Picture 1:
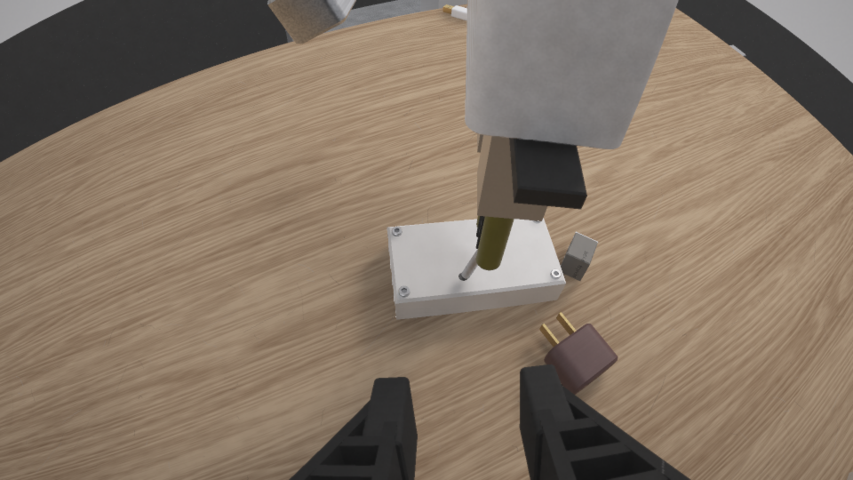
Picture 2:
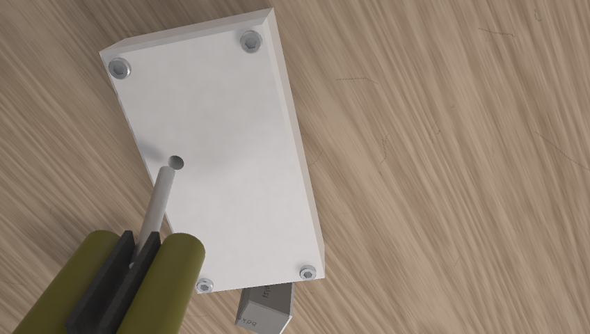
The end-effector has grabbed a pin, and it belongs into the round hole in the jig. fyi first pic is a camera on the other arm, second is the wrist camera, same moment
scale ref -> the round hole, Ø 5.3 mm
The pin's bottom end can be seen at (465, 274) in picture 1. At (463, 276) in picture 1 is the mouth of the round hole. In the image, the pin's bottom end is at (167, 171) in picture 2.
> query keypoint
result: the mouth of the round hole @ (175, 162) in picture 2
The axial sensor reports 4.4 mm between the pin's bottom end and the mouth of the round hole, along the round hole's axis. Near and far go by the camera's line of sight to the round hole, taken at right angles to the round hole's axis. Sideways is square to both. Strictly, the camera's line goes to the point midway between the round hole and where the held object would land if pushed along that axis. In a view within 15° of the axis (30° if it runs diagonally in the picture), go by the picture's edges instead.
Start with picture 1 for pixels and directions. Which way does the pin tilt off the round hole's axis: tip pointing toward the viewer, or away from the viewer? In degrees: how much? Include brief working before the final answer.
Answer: Tip at (465, 274)
10 mm back along its center line: (472, 264)
If it were straight, that would be at (467, 264)
The difference has a component of 1.5 px away from the viewer
At about 1.62 px/mm, that's 1.5 / 1.62 = 0.9 mm
Its rear end leans asin(0.9 / 10) = 5° that way, so its tip points toward the viewer
Final answer: Toward, 5°
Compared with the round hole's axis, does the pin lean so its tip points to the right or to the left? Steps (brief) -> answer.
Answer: Tip at (465, 274)
10 mm back along its center line: (472, 264)
If it were straight, that would be at (467, 264)
The difference has a component of 5.0 px to the right
At about 1.93 px/mm, that's 5.0 / 1.93 = 2.6 mm
Its rear end leans asin(2.6 / 10) = 15° that way, so its tip points to the left
Final answer: Left
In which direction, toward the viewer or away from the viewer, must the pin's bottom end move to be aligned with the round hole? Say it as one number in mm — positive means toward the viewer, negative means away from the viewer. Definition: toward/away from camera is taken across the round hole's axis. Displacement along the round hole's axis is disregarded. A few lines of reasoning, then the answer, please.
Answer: Picture 1: tip at (465, 274), round hole at (463, 276)
Picture 2: tip at (167, 171), round hole at (175, 162)
Let g be the gap along the axis, d the offset away from picture 1's camera, and s the offset to the right in picture 1
s ≈ 1.1 mm
In picture 1 it looks 1.1 mm out along the axis: 0.53 g + 0.85 d = 1.1
In picture 2 it looks 3.8 mm out along the axis: 0.54 g - 0.39 d + 0.75 s = 3.8
Solving: g = 4.4 mm, d = -1.5 mm
Final answer: -1.5
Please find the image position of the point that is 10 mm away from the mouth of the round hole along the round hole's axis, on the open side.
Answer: (465, 266)
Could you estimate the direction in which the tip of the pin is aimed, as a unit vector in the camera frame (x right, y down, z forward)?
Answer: [-0.30, 0.59, 0.75]
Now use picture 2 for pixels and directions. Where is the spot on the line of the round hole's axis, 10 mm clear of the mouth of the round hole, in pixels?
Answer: (166, 177)
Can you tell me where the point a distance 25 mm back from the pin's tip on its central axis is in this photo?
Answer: (148, 234)
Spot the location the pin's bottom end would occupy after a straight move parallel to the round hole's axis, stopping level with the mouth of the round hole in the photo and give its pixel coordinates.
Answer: (171, 165)
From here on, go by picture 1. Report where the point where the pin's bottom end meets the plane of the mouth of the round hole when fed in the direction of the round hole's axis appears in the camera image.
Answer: (464, 279)
